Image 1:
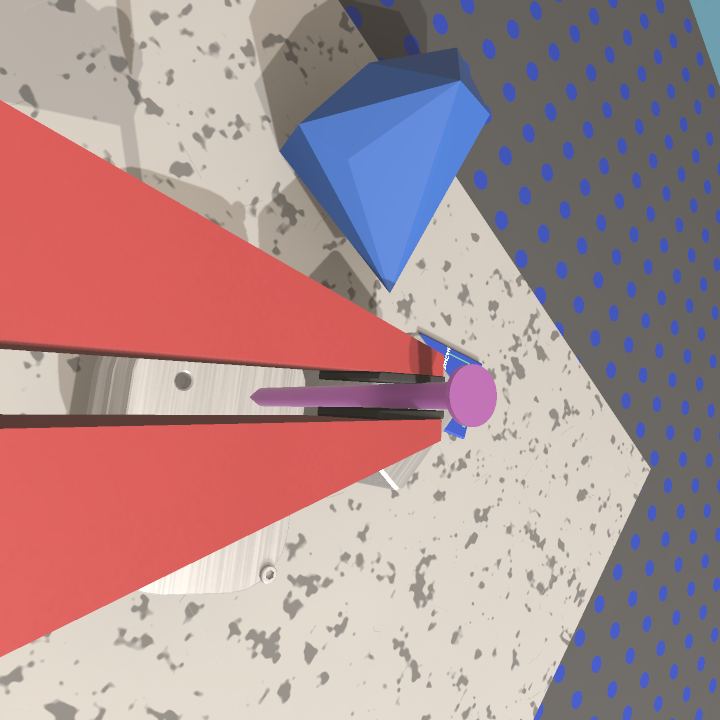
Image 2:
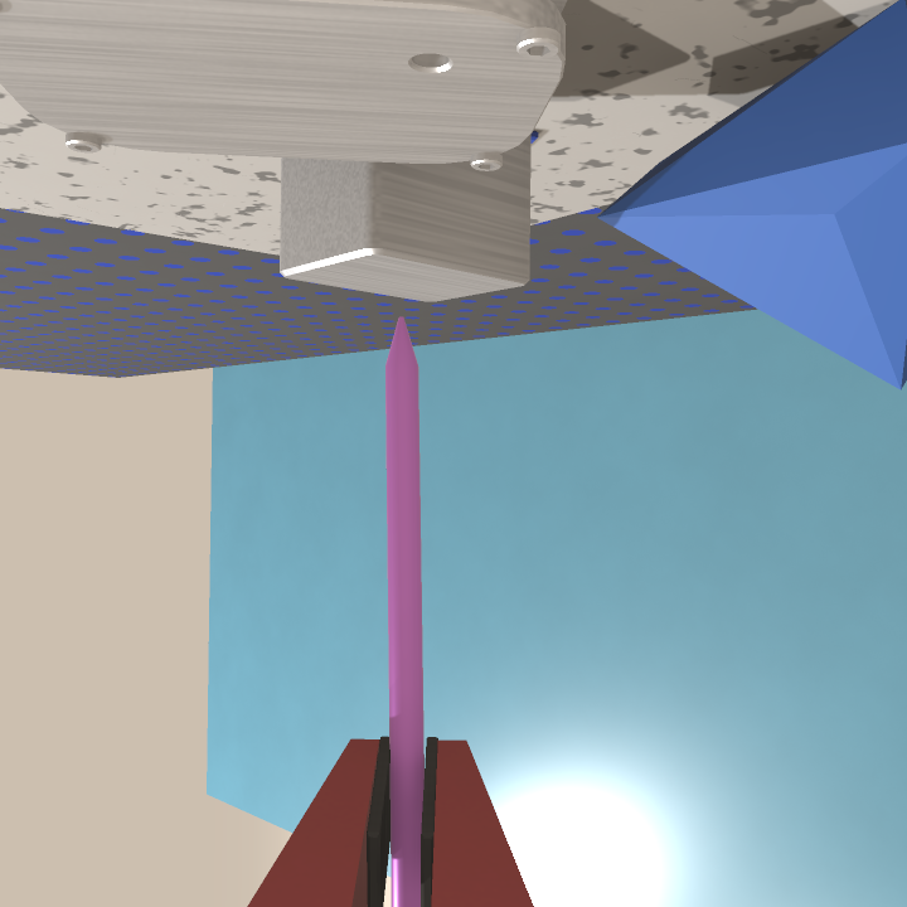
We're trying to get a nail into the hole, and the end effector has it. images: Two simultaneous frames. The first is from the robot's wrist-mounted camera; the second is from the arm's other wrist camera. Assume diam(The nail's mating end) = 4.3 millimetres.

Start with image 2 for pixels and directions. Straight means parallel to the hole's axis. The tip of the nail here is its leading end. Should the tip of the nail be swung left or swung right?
It should be swung right.
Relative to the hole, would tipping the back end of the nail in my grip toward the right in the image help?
No
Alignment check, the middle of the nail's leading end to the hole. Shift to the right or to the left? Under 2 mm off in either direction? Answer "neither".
right
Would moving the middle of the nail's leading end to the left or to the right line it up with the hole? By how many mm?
3.3 mm right
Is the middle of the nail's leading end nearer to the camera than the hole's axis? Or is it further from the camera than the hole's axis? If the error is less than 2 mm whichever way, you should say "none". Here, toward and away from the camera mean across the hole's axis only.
further
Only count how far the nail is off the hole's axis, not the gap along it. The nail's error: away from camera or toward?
Away from the camera.
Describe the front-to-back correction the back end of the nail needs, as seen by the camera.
Leaning away from the camera
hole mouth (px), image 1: (183, 380)
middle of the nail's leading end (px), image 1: (251, 397)
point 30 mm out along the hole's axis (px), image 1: (236, 382)
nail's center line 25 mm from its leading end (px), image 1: (300, 396)
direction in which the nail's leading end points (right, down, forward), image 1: [-0.54, 0.05, 0.84]
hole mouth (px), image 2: (430, 63)
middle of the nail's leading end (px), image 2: (401, 317)
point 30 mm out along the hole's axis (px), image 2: (427, 301)
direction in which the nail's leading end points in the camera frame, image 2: [-0.02, -1.00, 0.09]
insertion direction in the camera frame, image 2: [0.01, -1.00, 0.01]
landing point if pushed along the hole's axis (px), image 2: (404, 73)
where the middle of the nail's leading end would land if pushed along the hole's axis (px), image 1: (194, 393)
